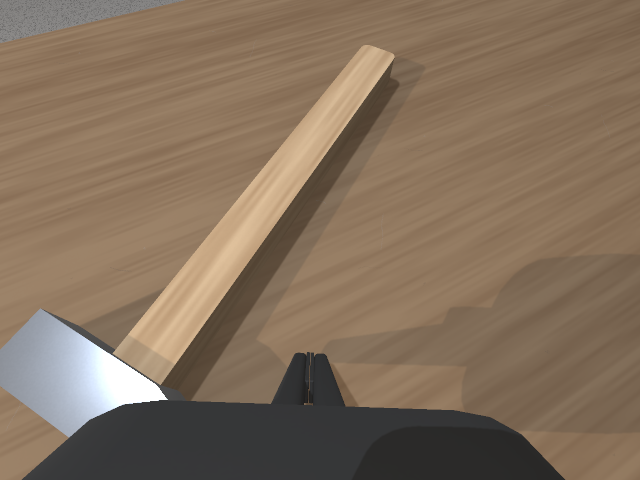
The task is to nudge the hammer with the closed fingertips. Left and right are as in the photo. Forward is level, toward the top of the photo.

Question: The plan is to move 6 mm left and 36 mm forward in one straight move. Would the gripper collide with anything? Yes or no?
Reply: No

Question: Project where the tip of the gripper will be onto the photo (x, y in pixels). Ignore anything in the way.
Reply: (297, 276)
